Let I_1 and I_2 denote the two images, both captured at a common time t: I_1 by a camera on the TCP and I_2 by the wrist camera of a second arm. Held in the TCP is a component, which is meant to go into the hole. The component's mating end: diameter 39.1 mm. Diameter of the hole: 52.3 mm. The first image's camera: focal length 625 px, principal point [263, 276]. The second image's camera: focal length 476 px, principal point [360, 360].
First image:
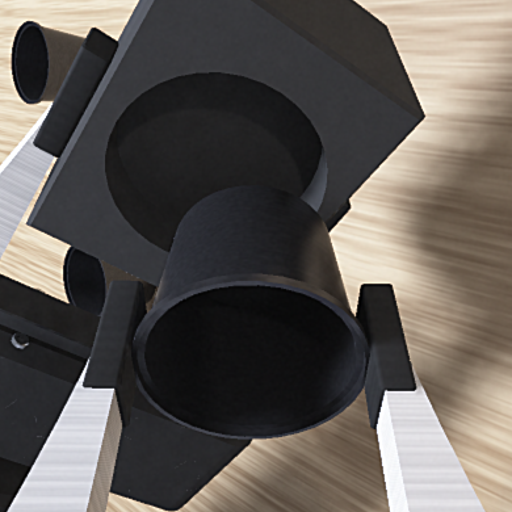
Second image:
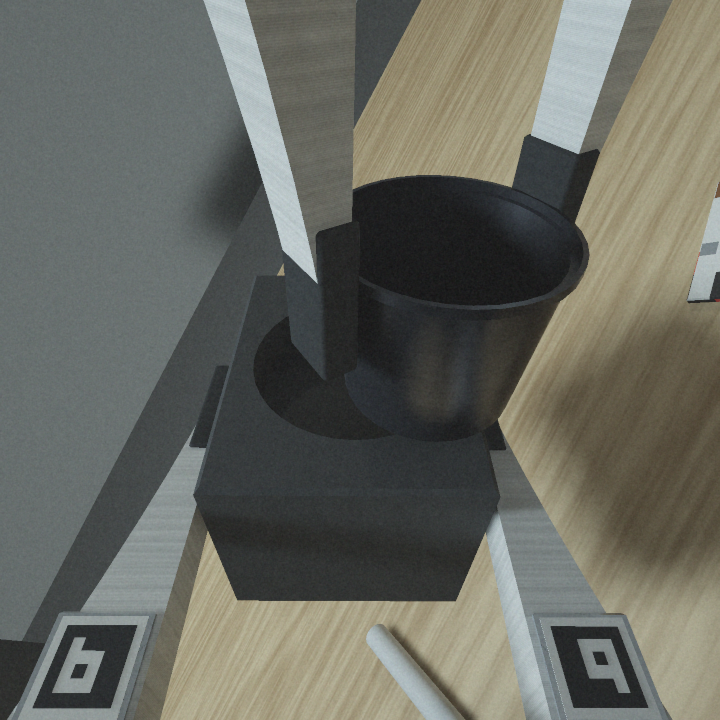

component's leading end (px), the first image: [252, 251]
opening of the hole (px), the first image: [216, 179]
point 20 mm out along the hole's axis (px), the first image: [211, 229]
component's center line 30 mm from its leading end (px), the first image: [251, 339]
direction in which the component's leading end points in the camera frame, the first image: [0.00, -0.66, 0.75]
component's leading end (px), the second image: [426, 375]
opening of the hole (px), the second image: [354, 359]
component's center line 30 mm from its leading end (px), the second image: [444, 268]
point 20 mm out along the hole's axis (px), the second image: [355, 296]
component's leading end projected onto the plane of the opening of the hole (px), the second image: [424, 388]
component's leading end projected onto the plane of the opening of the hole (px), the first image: [252, 240]
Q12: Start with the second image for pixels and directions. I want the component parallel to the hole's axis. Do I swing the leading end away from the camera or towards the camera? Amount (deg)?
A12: 0°
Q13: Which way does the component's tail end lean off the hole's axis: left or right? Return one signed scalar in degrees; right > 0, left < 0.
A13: 0
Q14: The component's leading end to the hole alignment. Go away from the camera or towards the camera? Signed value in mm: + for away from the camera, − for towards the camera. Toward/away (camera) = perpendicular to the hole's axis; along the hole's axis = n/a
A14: 8.4
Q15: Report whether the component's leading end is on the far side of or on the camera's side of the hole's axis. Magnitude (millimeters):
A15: camera's side, 8.4 mm
